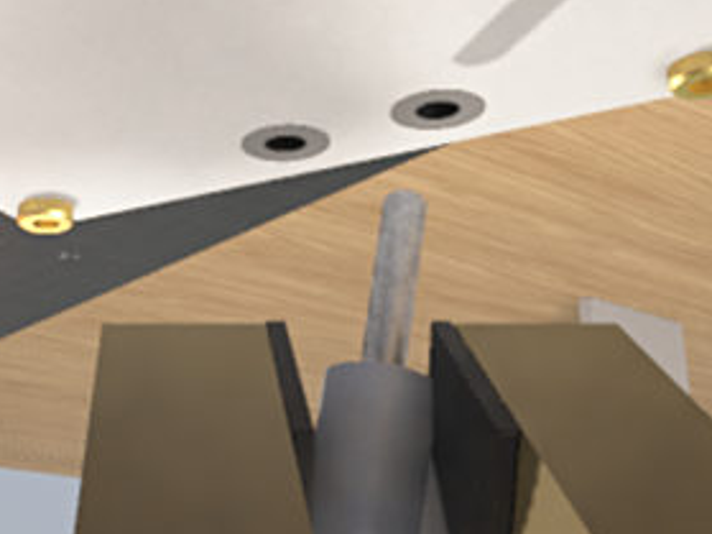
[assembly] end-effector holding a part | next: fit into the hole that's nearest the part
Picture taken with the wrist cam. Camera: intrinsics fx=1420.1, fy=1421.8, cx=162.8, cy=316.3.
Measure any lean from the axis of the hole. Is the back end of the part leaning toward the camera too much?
Yes
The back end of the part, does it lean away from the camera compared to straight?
No
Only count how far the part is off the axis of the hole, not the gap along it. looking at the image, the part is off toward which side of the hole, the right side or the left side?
the left side
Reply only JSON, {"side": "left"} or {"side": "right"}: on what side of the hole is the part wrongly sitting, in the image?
{"side": "left"}
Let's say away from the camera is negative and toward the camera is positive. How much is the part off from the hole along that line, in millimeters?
+0.8 mm
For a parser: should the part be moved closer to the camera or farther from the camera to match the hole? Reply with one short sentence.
It should be moved farther from the camera.
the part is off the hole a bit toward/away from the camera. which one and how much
toward, 0.8 mm
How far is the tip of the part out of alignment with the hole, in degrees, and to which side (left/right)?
10 degrees, right
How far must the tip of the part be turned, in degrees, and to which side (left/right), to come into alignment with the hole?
10 degrees, left
